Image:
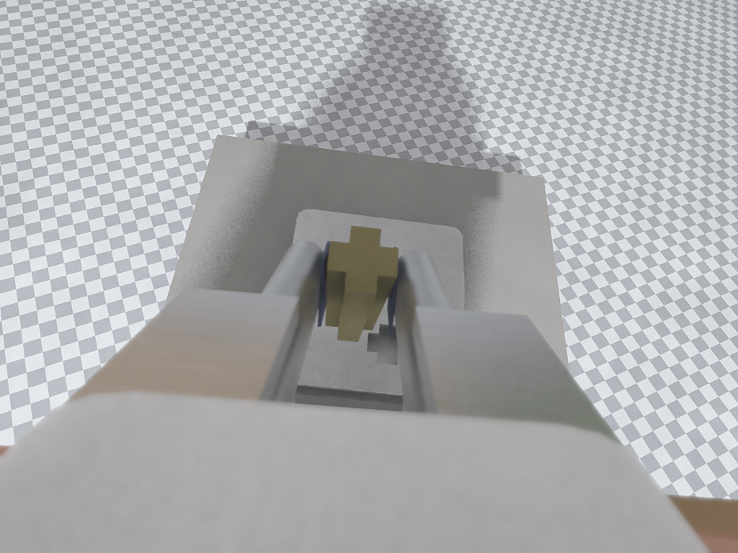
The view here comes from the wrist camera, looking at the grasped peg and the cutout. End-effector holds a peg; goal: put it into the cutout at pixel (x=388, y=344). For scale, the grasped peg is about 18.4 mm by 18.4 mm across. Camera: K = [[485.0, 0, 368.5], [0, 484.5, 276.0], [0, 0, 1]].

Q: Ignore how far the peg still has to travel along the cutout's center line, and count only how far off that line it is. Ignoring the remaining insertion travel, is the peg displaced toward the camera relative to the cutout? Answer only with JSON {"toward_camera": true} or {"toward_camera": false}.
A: {"toward_camera": true}

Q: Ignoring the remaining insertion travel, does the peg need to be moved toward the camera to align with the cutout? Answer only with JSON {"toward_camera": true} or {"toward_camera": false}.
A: {"toward_camera": false}

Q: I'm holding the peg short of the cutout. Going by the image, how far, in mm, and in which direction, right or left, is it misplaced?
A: 19.0 mm, left

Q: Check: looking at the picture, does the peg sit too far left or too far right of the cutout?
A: Too far left

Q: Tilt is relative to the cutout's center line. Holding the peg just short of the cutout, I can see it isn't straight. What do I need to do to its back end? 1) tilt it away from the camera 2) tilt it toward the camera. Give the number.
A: 1

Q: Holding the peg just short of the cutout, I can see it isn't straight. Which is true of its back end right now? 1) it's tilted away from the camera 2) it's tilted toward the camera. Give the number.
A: 2
